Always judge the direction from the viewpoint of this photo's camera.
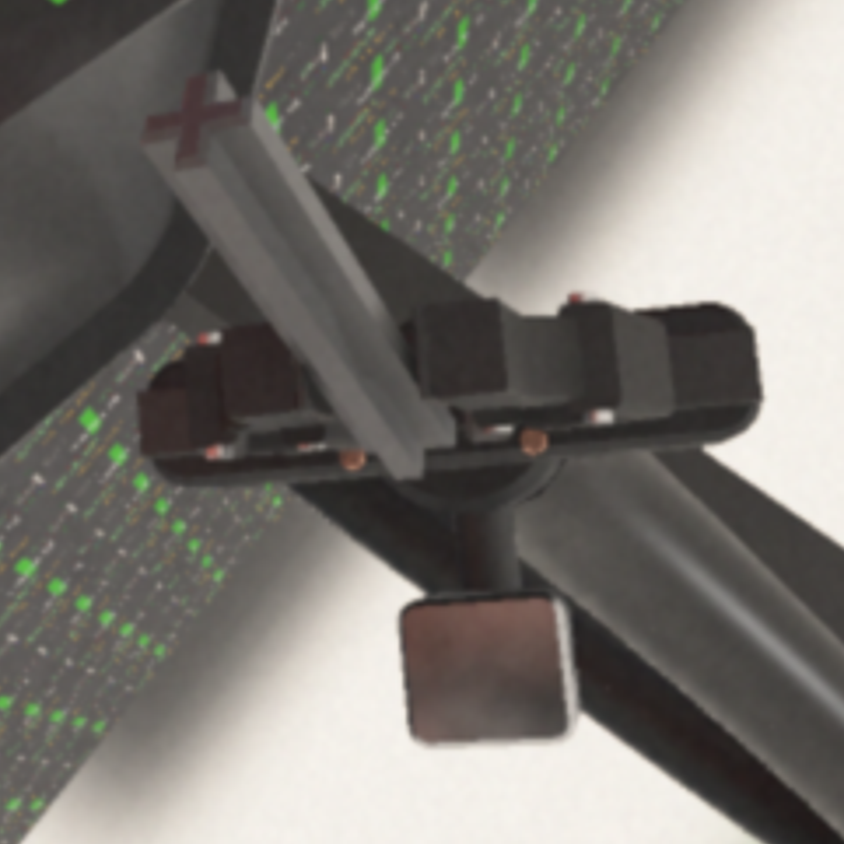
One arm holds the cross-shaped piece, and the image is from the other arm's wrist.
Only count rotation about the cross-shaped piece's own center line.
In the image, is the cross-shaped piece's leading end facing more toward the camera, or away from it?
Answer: toward
